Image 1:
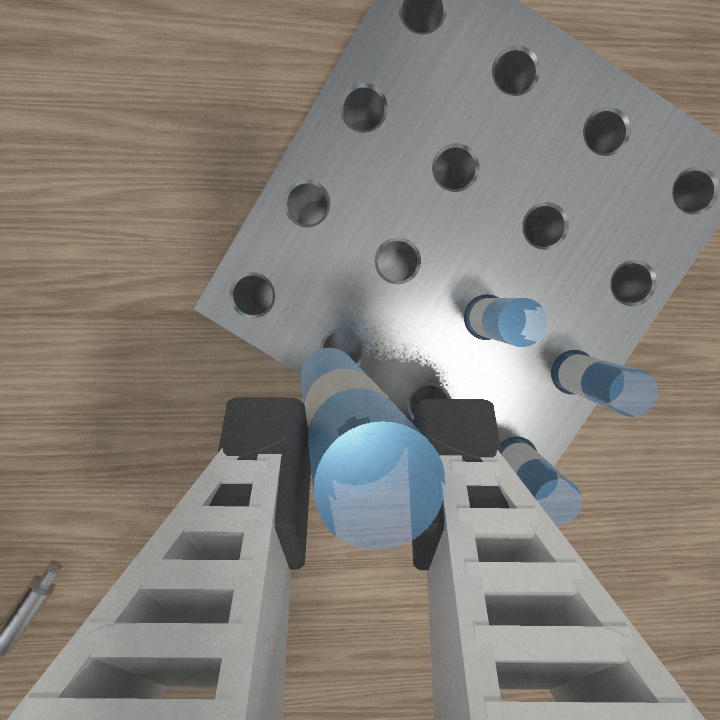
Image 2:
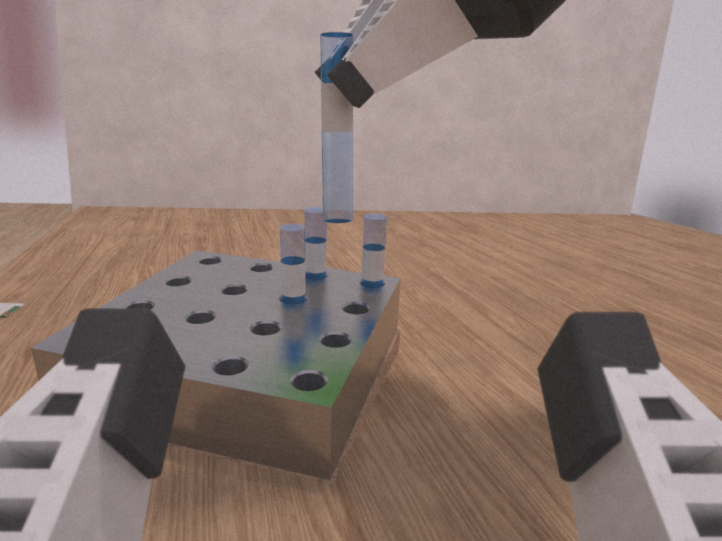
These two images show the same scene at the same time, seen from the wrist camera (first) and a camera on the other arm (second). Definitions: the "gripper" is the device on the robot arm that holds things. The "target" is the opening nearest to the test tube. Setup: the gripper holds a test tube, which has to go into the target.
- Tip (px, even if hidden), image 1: (328, 375)
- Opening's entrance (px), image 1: (342, 350)
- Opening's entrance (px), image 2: (335, 339)
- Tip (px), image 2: (338, 220)
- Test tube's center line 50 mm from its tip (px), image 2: (337, 111)
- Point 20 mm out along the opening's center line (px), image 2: (336, 304)
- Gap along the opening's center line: 64.9 mm
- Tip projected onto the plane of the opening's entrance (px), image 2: (336, 340)
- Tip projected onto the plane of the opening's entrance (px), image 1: (339, 350)

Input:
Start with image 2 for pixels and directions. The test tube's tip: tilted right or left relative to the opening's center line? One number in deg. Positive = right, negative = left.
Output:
+1

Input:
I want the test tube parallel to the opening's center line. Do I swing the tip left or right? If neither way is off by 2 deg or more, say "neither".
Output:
neither

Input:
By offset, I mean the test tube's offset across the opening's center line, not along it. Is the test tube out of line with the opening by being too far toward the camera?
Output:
Yes

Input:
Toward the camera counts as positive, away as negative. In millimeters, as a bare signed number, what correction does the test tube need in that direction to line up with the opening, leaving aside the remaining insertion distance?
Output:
-1.1

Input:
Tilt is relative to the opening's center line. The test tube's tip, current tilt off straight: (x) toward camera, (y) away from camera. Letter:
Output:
x

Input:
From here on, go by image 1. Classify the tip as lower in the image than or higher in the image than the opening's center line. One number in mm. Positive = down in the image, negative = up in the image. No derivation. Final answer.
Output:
0.0
